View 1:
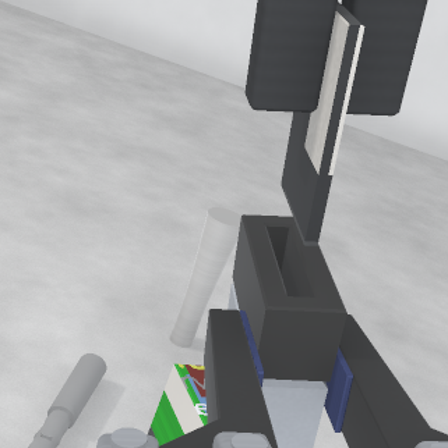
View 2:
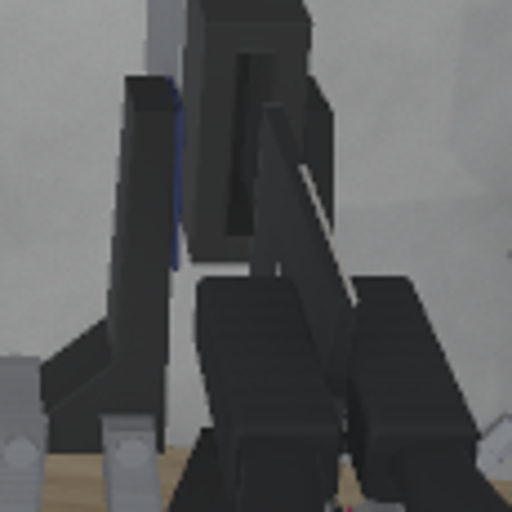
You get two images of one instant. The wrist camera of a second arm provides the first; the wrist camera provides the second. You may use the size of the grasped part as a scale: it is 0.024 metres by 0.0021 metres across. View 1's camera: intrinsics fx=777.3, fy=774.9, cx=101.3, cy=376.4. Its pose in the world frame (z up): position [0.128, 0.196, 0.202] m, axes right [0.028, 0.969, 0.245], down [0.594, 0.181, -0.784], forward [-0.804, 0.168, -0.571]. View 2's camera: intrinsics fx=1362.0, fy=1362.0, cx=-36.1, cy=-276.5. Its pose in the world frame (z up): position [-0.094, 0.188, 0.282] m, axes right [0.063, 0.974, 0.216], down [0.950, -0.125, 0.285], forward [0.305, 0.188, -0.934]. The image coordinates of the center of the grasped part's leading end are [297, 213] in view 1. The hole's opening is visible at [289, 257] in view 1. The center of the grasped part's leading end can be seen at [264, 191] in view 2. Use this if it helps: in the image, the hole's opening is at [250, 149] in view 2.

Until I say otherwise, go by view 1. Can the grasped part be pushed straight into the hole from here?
Yes. It's lined up and straight, so guide it straight in.
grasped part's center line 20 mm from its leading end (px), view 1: [321, 92]
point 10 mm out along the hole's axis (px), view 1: [299, 203]
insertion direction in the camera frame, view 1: [-0.03, 0.80, 0.59]
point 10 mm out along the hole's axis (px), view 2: [268, 201]
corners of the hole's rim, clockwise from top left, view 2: [239, 54], [276, 54], [261, 239], [226, 239]
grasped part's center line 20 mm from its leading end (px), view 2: [305, 314]
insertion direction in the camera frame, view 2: [0.00, -0.31, 0.95]
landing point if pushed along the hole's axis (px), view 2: [250, 149]
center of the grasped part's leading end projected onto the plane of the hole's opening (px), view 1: [289, 257]
